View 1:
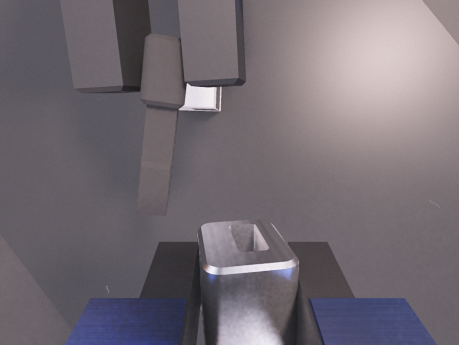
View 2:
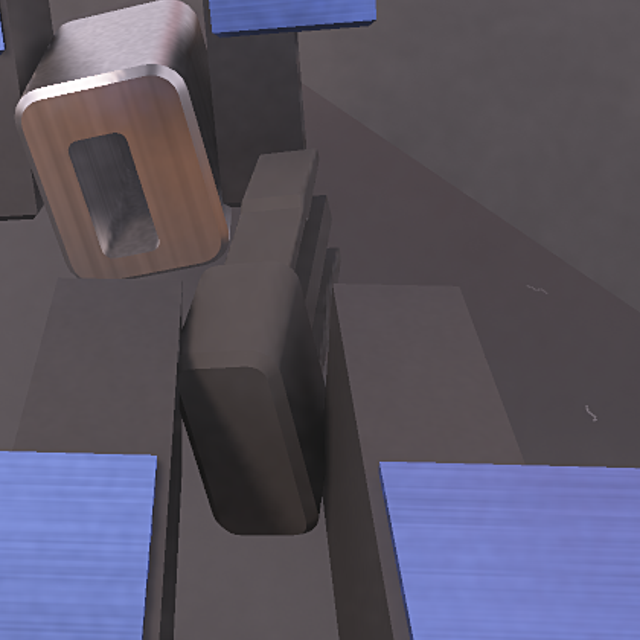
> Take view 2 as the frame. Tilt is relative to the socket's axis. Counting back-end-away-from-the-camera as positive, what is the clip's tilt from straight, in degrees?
4 degrees
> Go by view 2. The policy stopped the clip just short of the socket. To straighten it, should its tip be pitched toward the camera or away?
Its tip should be pitched away from the camera.
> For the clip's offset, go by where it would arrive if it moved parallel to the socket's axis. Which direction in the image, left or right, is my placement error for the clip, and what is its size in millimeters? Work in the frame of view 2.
Right, 25 mm
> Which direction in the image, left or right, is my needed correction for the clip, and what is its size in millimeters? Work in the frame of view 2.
Left, 25 mm
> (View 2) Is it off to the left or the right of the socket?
right
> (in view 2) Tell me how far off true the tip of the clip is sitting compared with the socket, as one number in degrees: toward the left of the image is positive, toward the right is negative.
-9°
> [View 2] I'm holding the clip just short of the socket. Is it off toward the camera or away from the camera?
It's off toward the camera.
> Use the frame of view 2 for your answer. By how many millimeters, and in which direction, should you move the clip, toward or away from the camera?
8 mm away from the camera
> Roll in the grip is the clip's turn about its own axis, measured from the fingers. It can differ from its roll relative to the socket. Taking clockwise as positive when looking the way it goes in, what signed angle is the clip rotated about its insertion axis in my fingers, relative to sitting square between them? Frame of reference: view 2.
-15°
